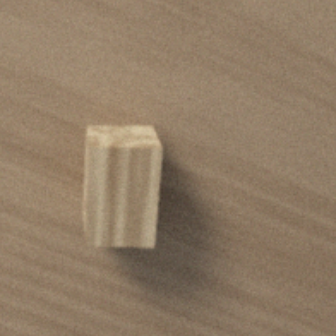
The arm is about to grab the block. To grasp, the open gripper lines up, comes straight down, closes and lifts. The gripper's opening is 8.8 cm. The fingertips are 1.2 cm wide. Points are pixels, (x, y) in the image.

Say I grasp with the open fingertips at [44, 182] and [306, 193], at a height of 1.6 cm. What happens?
It's held firmly, and lifts cleanly.
